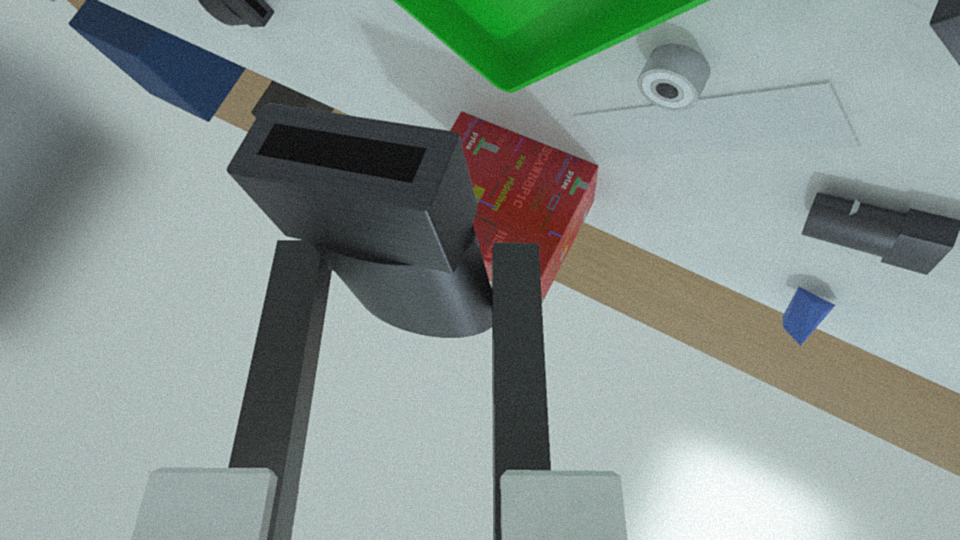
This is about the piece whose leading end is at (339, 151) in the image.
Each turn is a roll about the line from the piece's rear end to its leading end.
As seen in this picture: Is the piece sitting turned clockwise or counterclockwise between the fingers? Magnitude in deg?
Clockwise, 17°
